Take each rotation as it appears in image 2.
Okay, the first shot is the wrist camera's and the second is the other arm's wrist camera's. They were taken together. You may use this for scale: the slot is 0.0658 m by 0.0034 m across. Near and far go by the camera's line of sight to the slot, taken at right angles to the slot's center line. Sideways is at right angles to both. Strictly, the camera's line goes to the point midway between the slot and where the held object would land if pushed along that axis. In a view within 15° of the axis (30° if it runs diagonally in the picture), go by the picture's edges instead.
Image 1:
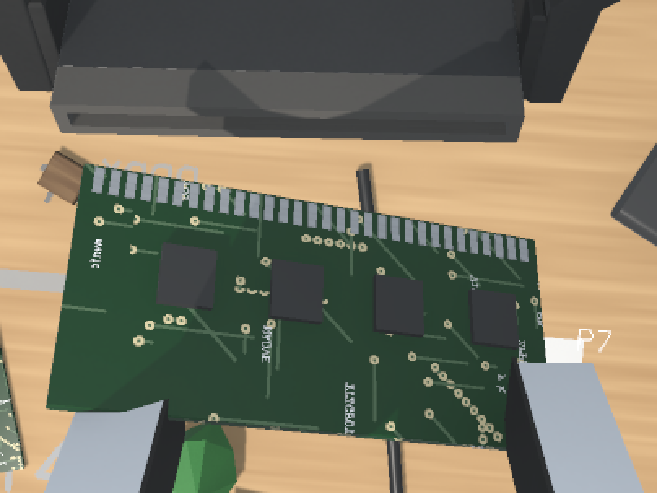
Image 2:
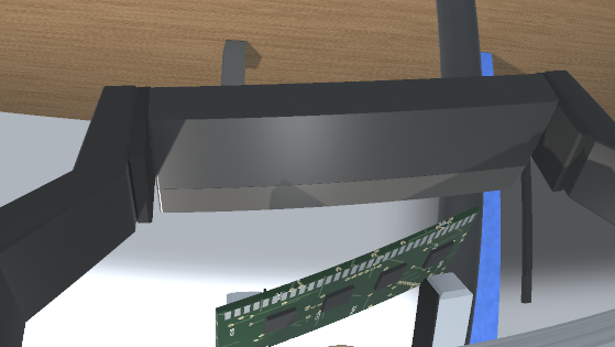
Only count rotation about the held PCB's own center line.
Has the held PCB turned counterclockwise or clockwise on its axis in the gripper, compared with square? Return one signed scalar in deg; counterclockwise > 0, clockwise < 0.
18
